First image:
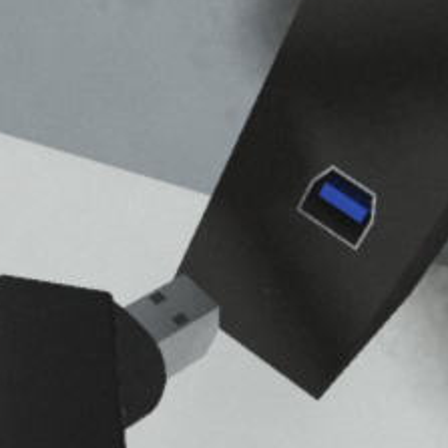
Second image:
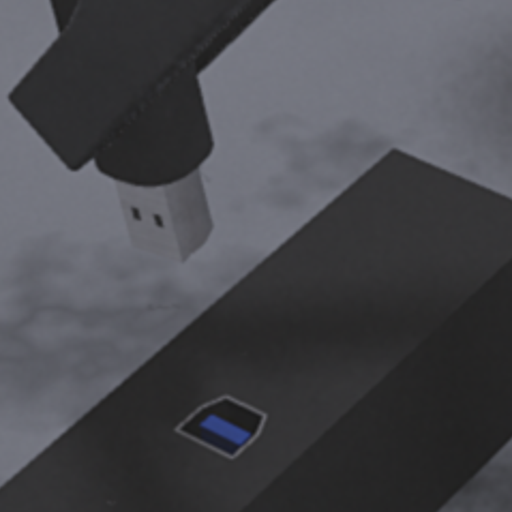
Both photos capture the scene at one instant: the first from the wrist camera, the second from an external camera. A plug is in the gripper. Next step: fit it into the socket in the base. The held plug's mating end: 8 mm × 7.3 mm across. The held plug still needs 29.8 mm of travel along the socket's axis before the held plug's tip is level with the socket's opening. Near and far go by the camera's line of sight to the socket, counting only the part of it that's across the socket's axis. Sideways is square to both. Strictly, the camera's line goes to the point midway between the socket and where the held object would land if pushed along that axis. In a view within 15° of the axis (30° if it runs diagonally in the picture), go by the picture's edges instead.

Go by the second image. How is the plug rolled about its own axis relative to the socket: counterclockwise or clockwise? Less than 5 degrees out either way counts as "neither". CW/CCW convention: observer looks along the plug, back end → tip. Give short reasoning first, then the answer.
Across its tip, its midline runs from (157, 256) to (196, 223)
Matched to the socket, that would run from (157, 256) to (196, 223)
So it's rolled about 0°
So: neither
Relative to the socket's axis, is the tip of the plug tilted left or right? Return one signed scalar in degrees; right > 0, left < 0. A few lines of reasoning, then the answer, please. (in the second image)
Tip at (177, 239)
10 mm back along its center line: (159, 170)
If it were straight, that would be at (170, 174)
The difference has a component of 10.4 px left
At about 8.56 px/mm, that's 10.4 / 8.56 = 1.2 mm
Its back end leans asin(1.2 / 10) = 7° that way, so its tip points right
So: 7
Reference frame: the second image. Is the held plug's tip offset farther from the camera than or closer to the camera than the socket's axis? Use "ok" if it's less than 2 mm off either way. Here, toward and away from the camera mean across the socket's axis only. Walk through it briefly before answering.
The second image: tip at (177, 239), socket at (225, 425)
The first image: tip at (192, 310), socket at (339, 205)
Let g be the gap along the axis, d the offset away from the second image's camera, and s the offset to the right in the second image
s ≈ -3.4 mm
In the second image it looks 22.6 mm out along the axis: 0.73 g + 0.68 d = 22.6
In the first image it looks 19.6 mm out along the axis: 0.6 g - 0.44 d - 0.67 s = 19.6
Solving: g = 29.8 mm, d = 1.3 mm
So: ok
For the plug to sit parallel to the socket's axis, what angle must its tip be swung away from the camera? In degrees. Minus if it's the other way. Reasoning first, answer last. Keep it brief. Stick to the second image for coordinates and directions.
If it were straight, the plug would be seen about 51° from end-on
It's seen about 57° from end-on
Its back end leans 57 - 51 = 6° farther from the camera, so its tip points closer to the camera
So: 6
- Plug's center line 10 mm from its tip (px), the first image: (132, 346)
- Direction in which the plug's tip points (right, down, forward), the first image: [0.71, -0.39, 0.59]
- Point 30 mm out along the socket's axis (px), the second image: (206, 241)
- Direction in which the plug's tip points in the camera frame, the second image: [0.15, 0.79, 0.59]
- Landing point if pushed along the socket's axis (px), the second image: (197, 422)
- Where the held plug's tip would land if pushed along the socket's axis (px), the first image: (314, 199)
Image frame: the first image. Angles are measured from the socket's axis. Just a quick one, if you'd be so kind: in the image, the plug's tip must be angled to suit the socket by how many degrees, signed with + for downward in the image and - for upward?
-9°
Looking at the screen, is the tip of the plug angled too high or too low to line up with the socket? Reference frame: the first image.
Too low
